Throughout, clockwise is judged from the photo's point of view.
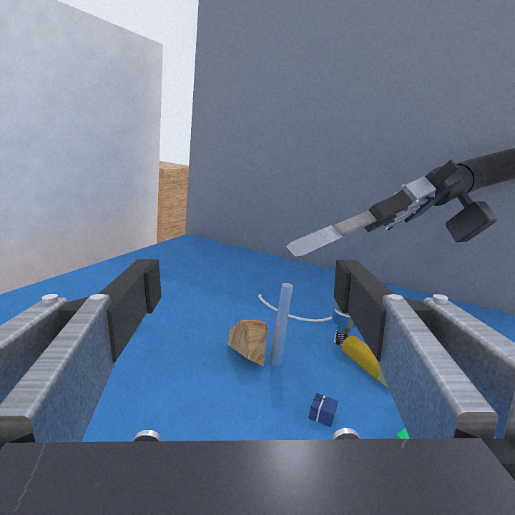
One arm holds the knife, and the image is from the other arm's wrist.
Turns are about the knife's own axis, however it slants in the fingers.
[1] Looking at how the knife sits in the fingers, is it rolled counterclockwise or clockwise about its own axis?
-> counterclockwise
